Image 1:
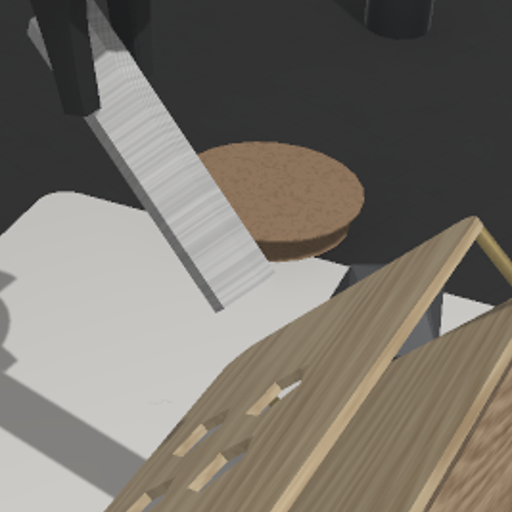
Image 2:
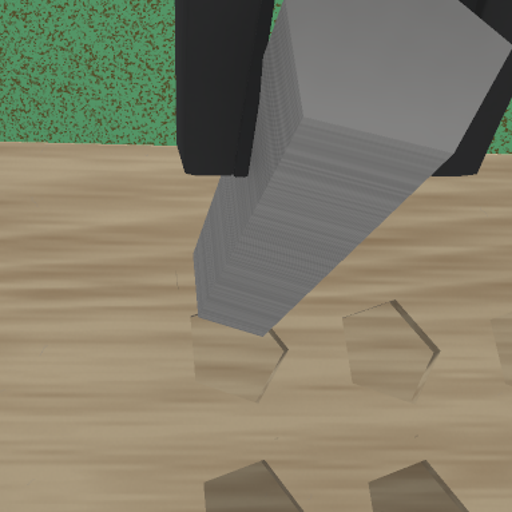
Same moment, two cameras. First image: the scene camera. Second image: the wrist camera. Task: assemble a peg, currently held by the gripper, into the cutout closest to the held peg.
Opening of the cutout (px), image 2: (235, 348)

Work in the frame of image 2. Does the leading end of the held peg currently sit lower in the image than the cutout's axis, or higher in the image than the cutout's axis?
Higher

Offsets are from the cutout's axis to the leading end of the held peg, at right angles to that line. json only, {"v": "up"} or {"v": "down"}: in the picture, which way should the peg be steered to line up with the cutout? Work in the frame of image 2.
{"v": "down"}
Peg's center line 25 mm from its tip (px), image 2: (258, 256)
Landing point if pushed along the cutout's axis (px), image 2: (204, 311)
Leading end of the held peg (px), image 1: (245, 293)
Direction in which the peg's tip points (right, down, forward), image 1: [0.56, 0.83, 0.06]
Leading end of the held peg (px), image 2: (239, 284)

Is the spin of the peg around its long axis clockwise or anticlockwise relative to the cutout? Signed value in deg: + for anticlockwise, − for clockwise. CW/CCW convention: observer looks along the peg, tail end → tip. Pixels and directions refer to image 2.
0

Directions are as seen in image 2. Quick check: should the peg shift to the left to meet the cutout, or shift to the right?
It should shift to the right.

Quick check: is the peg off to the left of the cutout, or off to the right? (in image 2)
It's off to the left.
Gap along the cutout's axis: 31.7 mm
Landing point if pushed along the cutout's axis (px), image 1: (306, 368)
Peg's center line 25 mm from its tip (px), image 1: (201, 229)
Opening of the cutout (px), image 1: (277, 391)

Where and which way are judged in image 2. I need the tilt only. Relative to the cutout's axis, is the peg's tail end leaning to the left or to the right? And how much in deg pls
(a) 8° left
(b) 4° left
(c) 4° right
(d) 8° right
a

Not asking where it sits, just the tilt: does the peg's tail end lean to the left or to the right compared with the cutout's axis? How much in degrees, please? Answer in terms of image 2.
Left, 8°
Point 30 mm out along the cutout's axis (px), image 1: (219, 321)

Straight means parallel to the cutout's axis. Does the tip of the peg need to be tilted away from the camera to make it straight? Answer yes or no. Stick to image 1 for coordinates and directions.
yes
